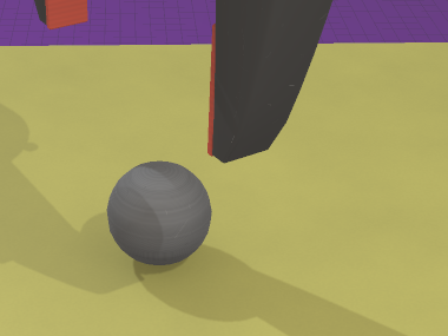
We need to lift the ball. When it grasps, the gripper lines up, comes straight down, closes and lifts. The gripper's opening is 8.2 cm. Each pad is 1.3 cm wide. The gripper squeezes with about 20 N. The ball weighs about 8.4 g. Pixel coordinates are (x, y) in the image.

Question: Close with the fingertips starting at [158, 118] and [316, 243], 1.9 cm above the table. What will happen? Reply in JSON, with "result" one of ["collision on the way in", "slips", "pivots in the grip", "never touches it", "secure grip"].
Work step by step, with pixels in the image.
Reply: Way in: clear.
Between the pads: nothing. They close 0.5 cm to the side of it.
Answer: {"result": "never touches it"}
